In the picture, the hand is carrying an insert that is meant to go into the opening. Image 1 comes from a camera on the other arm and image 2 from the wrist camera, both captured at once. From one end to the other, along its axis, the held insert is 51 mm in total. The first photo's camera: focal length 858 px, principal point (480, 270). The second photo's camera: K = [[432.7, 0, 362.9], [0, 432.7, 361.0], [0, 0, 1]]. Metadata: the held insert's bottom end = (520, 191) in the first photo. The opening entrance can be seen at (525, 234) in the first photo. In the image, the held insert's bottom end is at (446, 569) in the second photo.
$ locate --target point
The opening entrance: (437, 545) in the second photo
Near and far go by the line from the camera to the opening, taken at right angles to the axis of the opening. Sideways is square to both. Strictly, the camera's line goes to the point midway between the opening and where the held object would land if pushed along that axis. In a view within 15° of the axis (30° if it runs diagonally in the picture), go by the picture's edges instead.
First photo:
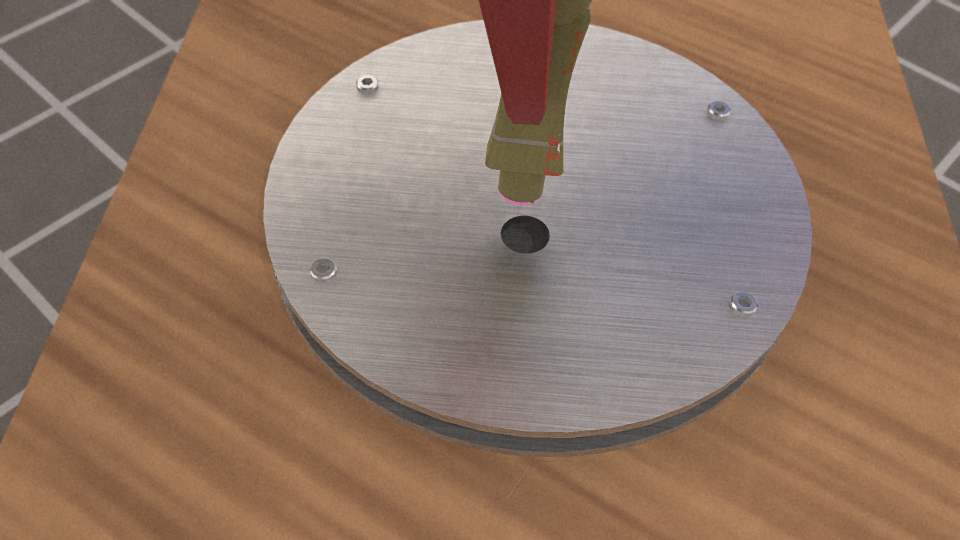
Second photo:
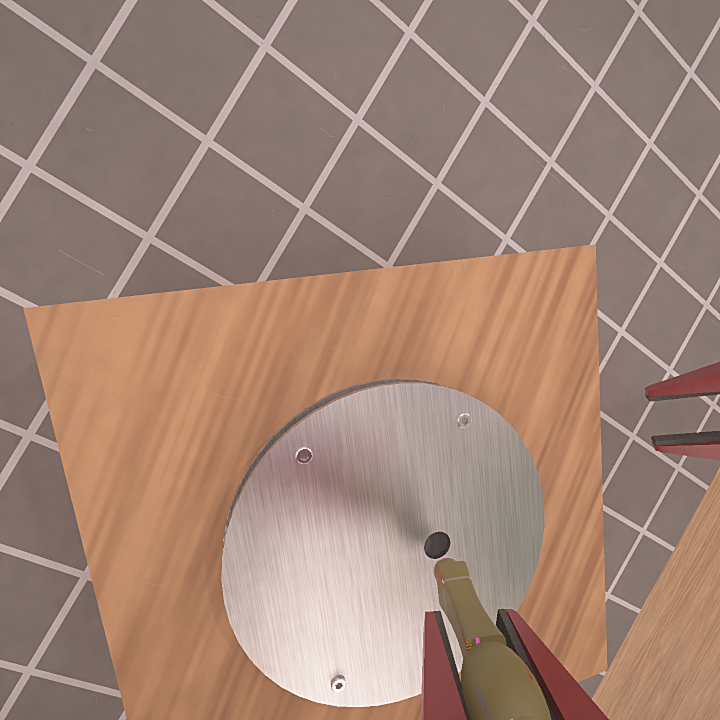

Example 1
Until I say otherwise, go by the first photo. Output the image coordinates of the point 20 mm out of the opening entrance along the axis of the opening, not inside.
(533, 157)
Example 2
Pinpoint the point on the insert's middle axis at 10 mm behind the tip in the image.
(526, 143)
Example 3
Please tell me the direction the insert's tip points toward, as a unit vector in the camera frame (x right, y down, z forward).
[-0.08, 0.75, 0.66]
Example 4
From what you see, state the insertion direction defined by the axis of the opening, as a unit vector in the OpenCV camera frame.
[-0.03, 0.60, 0.80]
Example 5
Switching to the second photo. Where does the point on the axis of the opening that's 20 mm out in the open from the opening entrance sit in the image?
(470, 585)
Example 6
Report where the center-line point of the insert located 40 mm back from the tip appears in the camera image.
(498, 689)
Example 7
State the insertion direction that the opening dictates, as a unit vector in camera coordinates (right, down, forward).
[-0.28, -0.13, 0.95]
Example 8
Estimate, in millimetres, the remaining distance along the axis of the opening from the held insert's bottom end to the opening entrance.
9 mm
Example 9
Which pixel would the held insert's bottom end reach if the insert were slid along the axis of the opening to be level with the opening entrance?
(432, 551)
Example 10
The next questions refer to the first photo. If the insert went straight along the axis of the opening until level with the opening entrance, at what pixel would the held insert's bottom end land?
(516, 226)
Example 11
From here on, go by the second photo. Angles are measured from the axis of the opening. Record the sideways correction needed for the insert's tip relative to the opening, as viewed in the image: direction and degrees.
Left, 9°
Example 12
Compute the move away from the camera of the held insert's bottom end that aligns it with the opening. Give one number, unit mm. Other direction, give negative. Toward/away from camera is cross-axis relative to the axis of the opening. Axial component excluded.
-1
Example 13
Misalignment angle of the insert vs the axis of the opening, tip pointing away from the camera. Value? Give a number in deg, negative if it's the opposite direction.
8
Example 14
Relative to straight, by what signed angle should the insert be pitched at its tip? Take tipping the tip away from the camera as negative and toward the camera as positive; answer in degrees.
+8°
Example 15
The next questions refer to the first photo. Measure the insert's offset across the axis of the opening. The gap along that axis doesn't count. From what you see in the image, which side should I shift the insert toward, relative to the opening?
The right
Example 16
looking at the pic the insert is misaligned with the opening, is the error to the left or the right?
to the left
